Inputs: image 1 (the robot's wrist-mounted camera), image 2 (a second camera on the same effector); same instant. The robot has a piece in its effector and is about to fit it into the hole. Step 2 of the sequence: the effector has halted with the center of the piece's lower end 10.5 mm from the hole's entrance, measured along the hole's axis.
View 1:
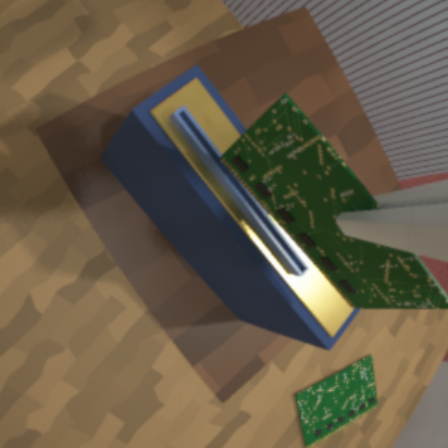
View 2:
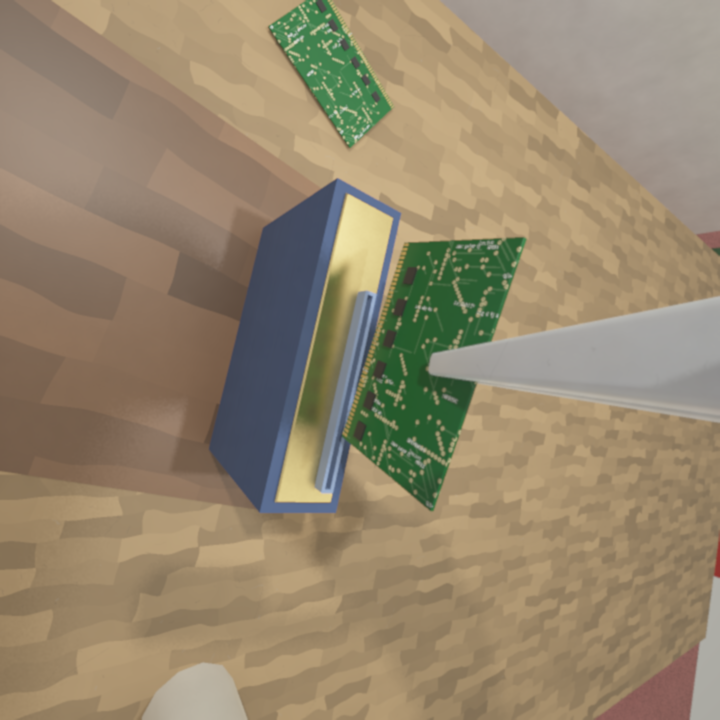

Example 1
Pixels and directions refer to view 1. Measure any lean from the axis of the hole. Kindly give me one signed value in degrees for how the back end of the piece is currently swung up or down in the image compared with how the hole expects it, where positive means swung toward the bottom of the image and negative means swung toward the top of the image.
-7°
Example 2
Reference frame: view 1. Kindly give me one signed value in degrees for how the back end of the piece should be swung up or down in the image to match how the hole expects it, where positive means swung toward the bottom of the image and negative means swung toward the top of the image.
+7°
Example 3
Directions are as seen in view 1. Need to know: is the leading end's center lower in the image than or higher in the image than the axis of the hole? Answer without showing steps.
lower
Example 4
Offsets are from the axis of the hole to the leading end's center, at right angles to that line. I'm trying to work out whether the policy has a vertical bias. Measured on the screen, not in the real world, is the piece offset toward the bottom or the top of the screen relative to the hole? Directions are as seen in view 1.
Bottom
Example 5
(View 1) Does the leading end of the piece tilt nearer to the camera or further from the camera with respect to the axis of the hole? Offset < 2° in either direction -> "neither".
further
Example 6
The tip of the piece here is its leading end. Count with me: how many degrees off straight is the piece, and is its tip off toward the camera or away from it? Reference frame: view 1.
6 degrees, away from the camera.
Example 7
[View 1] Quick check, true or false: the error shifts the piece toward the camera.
False
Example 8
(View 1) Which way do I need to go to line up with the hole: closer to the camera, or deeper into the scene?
Closer to the camera.
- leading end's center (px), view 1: (290, 236)
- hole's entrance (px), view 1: (246, 195)
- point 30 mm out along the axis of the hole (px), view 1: (282, 187)
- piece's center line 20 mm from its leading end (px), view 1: (312, 229)
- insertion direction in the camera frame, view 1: [-0.50, 0.08, 0.86]
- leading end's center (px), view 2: (373, 341)
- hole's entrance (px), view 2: (349, 390)
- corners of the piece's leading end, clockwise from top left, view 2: (402, 247), (404, 248), (345, 432), (342, 431)
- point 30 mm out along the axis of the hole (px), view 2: (387, 400)
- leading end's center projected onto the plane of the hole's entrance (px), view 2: (361, 340)
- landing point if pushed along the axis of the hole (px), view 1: (277, 236)
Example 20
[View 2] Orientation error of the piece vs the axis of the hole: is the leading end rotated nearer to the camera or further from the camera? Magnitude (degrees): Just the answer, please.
0°
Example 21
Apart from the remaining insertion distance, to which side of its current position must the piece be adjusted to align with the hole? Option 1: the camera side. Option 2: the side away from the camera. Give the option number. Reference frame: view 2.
1
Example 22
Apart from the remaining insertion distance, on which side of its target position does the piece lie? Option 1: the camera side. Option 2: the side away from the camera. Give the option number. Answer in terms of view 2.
2
